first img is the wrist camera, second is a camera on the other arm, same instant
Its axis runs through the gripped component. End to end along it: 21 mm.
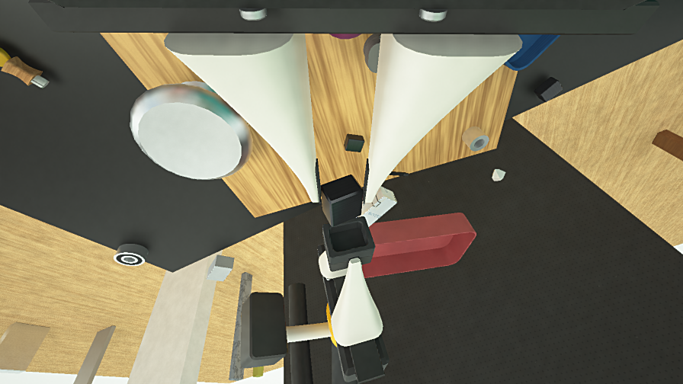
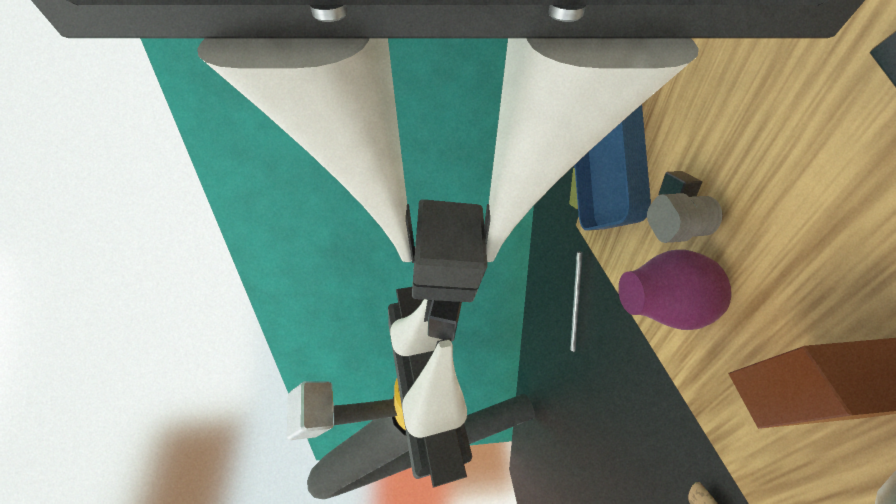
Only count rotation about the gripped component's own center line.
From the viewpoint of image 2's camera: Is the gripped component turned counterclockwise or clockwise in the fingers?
Clockwise

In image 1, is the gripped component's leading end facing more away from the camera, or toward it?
Away

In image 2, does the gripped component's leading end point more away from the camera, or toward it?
Toward

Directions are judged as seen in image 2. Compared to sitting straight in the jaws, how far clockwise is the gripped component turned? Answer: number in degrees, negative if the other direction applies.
26.2

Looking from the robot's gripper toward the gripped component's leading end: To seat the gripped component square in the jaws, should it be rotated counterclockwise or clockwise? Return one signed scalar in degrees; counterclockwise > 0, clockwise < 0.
-26.2

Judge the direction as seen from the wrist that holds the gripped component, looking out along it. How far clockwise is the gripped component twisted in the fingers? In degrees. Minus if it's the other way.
-26.2
